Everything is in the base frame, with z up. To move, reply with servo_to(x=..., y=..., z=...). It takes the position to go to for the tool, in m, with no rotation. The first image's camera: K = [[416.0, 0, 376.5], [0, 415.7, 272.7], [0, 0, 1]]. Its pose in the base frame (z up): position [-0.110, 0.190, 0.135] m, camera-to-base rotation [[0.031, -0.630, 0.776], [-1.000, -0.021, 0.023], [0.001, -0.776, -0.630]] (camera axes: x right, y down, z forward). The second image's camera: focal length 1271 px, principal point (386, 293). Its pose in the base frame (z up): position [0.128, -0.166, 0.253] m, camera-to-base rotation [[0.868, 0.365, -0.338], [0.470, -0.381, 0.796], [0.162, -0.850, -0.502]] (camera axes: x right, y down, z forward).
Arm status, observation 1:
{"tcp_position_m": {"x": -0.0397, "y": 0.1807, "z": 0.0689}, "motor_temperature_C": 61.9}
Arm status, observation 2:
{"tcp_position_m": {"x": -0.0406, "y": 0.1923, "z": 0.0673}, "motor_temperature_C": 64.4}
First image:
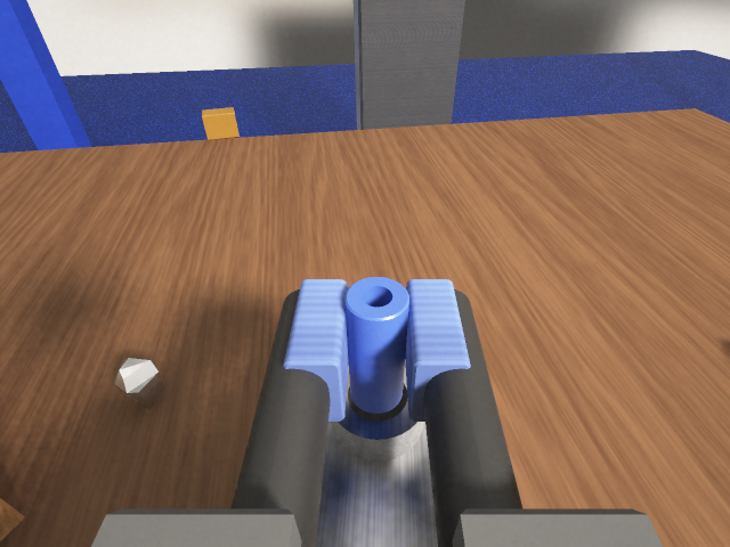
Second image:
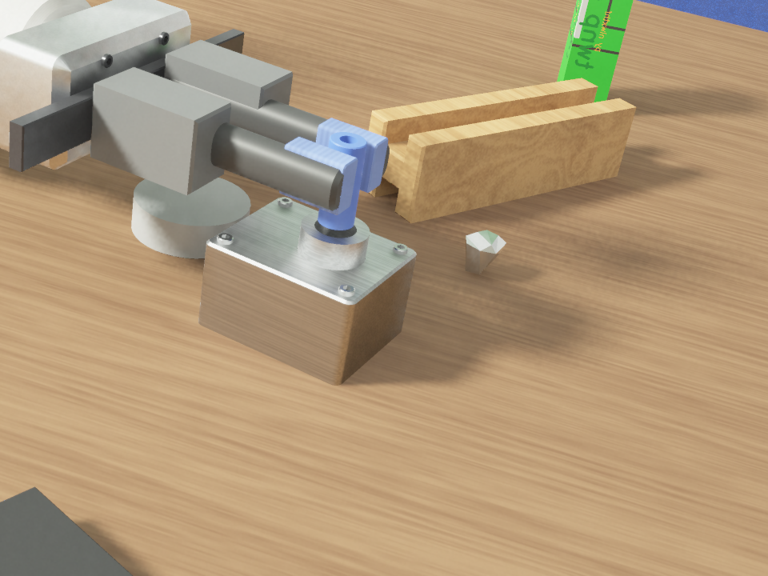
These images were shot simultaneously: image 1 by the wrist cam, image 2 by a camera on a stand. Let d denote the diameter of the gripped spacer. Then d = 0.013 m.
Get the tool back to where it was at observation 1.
servo_to(x=-0.0397, y=0.1807, z=0.0689)
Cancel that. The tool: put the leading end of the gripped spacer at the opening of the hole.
servo_to(x=-0.0402, y=0.1920, z=0.0651)
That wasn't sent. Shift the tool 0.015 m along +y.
servo_to(x=-0.0406, y=0.2073, z=0.0673)
